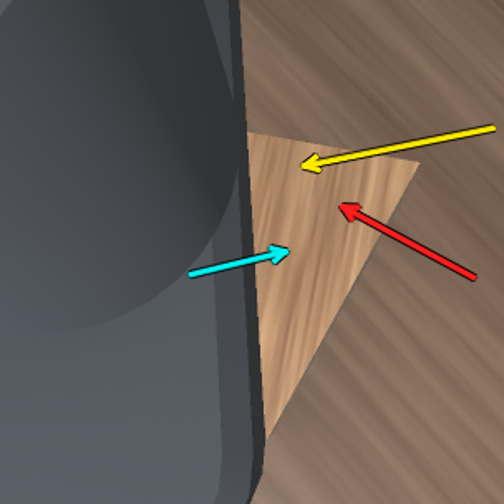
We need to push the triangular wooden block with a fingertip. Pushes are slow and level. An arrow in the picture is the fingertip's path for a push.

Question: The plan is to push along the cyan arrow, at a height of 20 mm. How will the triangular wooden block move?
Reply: It slides along with almost no turn.

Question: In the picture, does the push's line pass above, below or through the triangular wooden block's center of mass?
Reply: Through it

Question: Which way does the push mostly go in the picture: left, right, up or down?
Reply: right

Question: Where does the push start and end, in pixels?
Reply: From (190, 274) to (285, 251)
